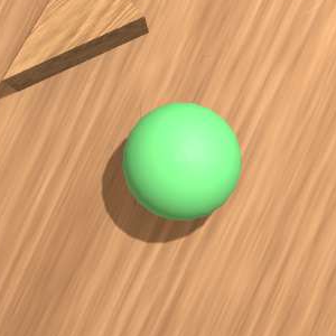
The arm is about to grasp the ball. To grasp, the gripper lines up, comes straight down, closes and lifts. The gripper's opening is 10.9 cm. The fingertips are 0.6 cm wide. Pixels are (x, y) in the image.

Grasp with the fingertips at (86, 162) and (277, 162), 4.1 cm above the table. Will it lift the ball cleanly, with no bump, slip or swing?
Yes.
